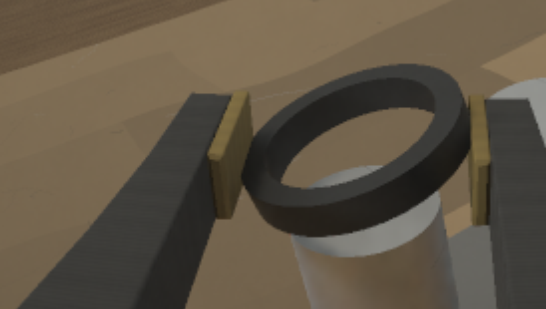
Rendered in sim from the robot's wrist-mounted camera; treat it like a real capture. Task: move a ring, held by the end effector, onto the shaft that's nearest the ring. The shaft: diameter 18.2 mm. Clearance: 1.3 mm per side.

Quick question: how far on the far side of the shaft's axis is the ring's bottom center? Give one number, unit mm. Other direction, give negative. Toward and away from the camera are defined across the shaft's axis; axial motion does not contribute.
+1.0
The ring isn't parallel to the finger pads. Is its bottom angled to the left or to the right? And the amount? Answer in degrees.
Right, 19.3 degrees
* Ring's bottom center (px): (363, 160)
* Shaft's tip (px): (363, 208)
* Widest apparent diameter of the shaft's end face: 154 px
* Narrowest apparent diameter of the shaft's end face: 88 px
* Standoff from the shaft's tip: 5.9 mm
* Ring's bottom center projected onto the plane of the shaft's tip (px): (372, 201)
